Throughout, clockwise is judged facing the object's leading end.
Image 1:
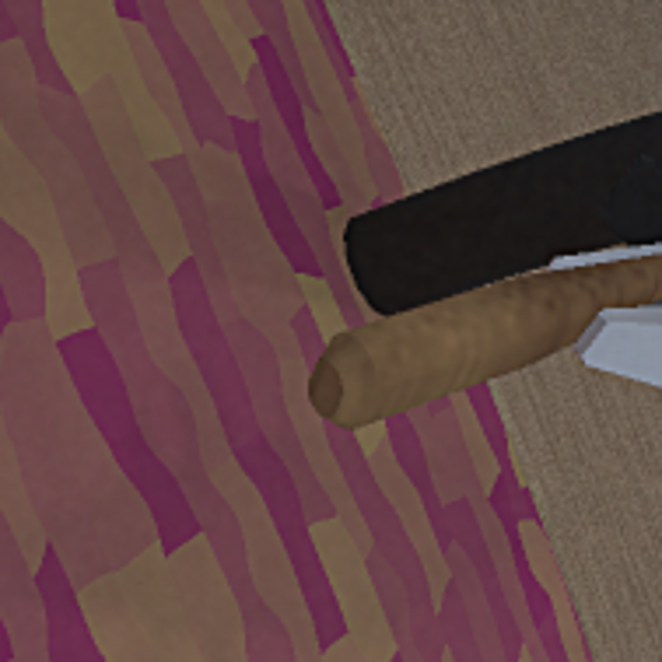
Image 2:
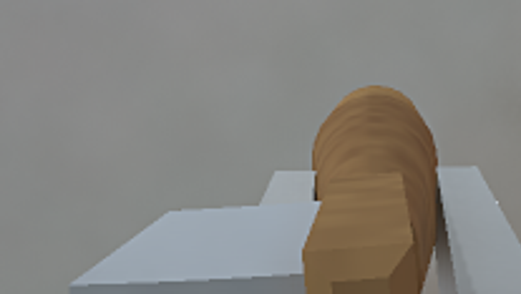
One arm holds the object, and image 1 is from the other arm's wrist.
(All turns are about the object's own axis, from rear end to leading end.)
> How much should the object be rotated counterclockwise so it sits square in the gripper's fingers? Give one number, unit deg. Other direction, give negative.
4.1

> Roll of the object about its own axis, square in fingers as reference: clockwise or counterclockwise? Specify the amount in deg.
4.1° clockwise
